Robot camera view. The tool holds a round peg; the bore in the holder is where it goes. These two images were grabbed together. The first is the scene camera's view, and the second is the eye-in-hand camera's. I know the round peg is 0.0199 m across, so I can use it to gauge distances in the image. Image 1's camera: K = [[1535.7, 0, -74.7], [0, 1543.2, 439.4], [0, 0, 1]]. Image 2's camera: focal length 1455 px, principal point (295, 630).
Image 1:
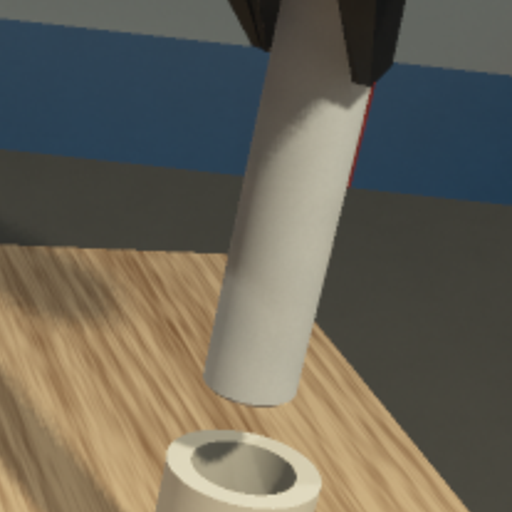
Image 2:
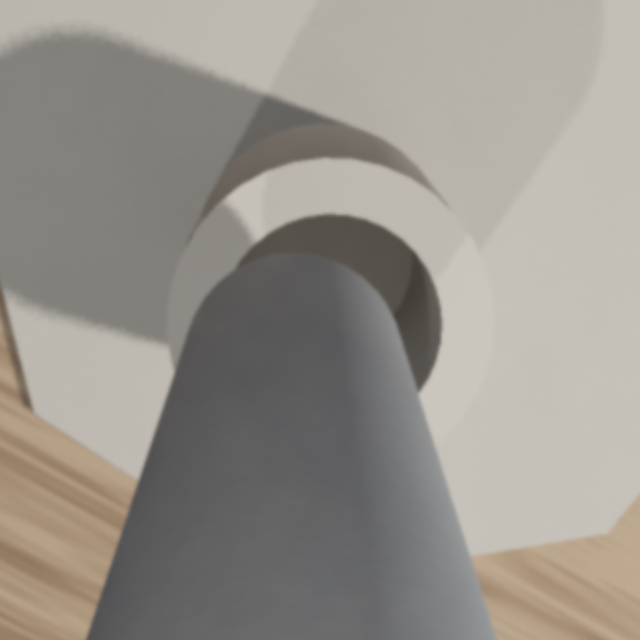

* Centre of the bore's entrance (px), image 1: (243, 467)
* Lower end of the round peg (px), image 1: (248, 387)
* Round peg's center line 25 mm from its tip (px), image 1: (272, 280)
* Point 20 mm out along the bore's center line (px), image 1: (262, 385)
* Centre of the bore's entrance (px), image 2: (330, 329)
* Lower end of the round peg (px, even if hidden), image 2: (293, 361)
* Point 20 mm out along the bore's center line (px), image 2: (335, 374)
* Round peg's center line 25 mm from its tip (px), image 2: (292, 435)
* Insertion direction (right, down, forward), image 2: [0.00, -0.39, 0.92]
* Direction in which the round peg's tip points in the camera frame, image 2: [0.00, -0.39, 0.92]
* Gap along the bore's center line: 17.6 mm
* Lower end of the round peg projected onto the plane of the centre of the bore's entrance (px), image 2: (293, 323)
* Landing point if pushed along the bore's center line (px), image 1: (232, 459)
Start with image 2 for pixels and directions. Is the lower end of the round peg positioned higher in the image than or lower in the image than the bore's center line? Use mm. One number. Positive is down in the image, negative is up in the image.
-0.6
